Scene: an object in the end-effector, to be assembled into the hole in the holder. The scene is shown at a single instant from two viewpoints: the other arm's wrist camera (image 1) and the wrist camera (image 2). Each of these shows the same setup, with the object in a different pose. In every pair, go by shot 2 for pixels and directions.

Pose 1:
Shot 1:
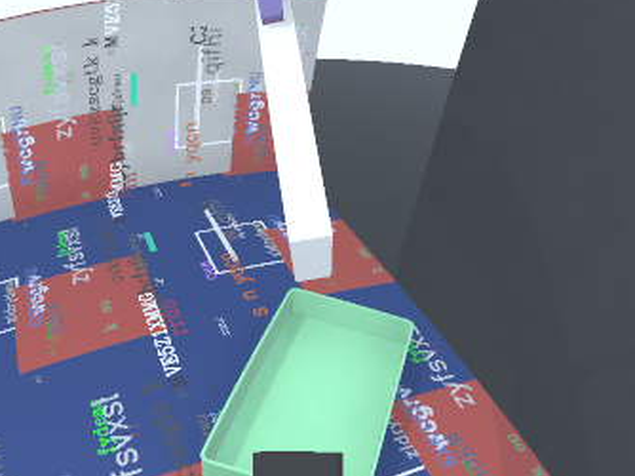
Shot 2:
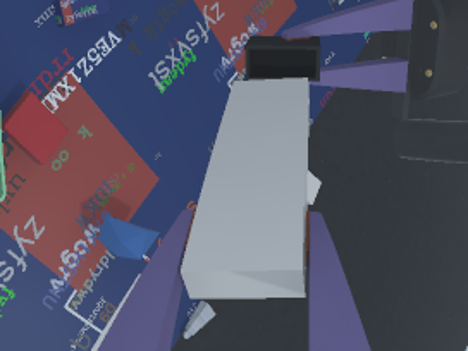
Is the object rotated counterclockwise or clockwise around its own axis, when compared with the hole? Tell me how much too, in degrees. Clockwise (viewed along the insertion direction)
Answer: counterclockwise, 4°

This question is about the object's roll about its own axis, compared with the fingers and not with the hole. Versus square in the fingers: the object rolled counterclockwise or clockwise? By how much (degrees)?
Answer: counterclockwise, 4°

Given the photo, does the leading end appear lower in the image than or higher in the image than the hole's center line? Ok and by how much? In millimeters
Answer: higher, 0.2 mm

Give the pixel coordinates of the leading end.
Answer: [271, 90]

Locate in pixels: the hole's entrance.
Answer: [282, 63]

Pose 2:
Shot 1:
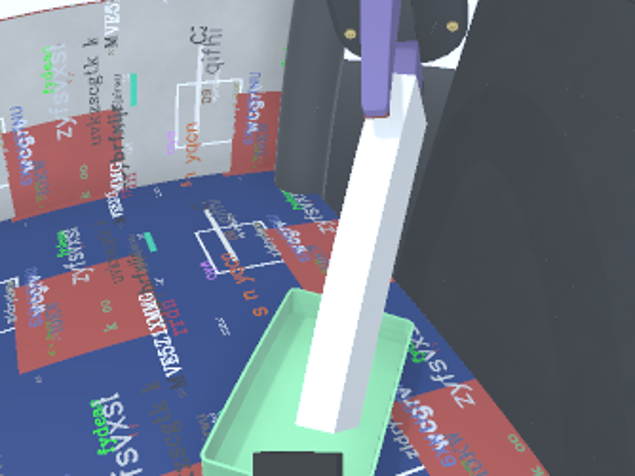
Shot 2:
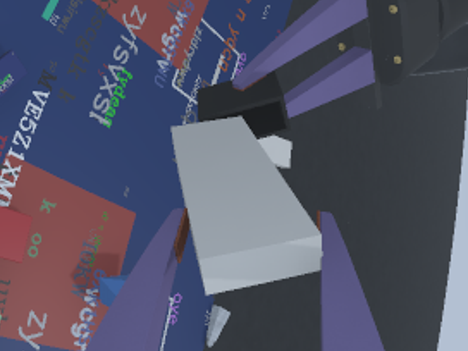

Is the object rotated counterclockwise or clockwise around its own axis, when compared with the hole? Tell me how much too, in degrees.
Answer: clockwise, 11°

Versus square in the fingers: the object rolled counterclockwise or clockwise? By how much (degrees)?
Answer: counterclockwise, 4°

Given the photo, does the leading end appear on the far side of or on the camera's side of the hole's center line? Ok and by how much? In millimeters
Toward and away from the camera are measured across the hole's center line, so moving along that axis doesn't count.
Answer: camera's side, 3.5 mm

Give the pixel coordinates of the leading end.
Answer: [207, 133]

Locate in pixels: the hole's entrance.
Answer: [245, 124]

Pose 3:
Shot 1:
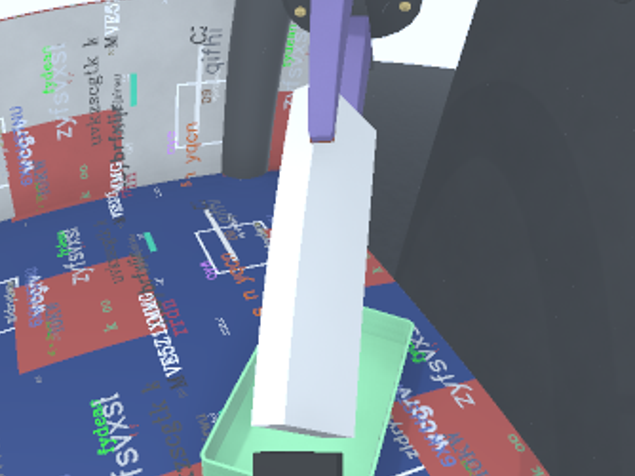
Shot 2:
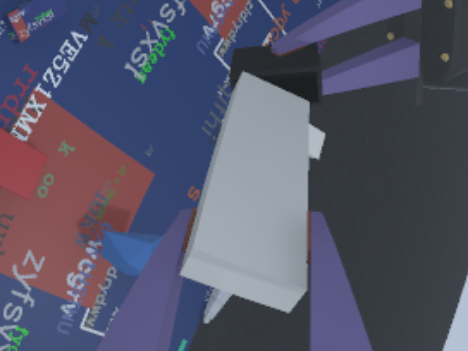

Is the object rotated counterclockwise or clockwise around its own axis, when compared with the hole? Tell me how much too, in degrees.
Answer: clockwise, 32°

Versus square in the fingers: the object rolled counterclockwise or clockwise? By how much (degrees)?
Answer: clockwise, 26°

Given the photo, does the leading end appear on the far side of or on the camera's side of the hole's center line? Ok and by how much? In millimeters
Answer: far side, 0.2 mm

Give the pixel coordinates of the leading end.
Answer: [270, 96]

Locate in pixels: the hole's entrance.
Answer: [277, 90]
